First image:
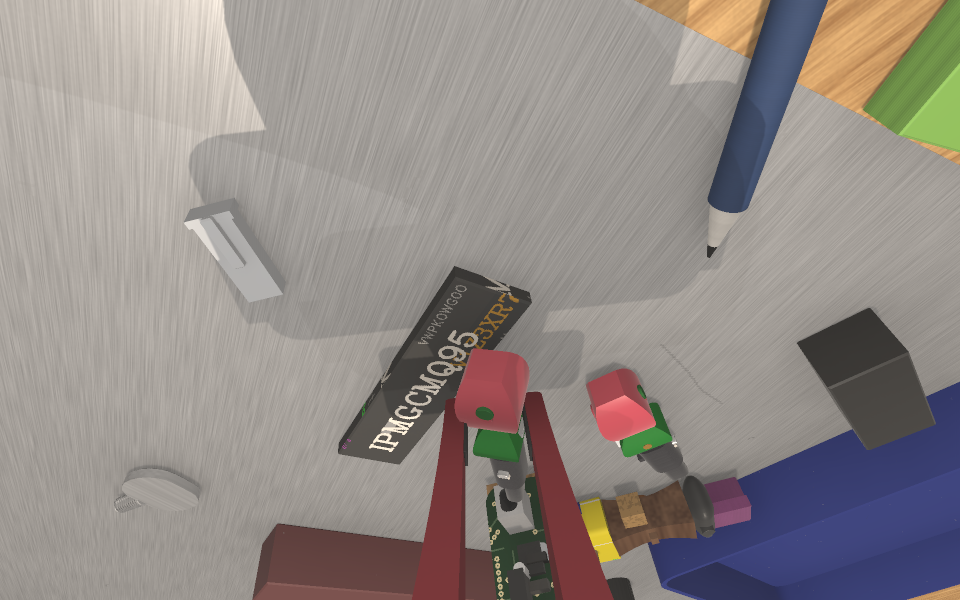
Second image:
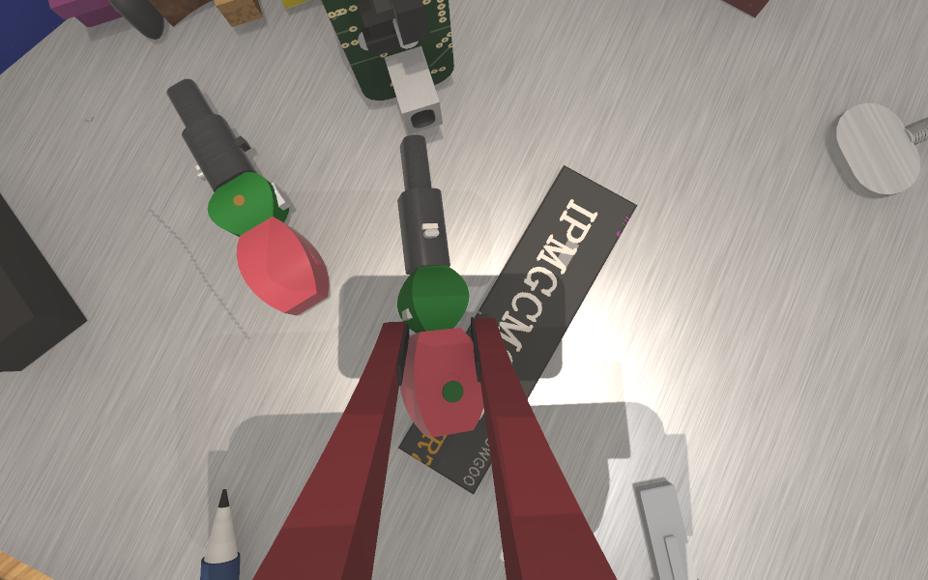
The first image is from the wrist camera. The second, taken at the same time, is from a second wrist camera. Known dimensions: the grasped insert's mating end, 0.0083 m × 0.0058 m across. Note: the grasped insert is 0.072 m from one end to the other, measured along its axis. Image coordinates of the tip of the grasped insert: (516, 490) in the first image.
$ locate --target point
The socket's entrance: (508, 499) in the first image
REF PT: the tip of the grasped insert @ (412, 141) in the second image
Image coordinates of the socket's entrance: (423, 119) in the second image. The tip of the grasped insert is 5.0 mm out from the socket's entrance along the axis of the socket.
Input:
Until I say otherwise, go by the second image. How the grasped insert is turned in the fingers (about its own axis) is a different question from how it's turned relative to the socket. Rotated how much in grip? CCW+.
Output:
-17.1°

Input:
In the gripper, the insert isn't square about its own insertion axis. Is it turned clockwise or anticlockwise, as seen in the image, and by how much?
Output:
clockwise, 17.1°

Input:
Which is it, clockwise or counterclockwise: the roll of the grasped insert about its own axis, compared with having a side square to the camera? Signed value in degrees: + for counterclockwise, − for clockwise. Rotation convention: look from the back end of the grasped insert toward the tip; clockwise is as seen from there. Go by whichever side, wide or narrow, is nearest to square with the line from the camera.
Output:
-15.6

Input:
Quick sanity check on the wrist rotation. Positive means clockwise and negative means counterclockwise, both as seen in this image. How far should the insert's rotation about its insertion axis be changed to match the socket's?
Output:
-20.1°

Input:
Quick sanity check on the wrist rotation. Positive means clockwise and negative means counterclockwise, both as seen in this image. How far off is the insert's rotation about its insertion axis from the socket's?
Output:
20.1°
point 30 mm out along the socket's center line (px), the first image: (481, 461)
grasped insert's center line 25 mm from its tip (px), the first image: (508, 455)
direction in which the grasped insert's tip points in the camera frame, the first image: [0.15, 0.69, 0.70]
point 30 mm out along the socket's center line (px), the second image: (458, 228)
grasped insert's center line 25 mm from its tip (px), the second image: (423, 237)
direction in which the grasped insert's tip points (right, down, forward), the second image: [-0.13, -0.98, 0.13]
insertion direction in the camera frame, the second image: [-0.30, -0.95, 0.12]
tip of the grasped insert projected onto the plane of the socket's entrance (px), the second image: (406, 123)
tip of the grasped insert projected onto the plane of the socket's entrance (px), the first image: (520, 496)
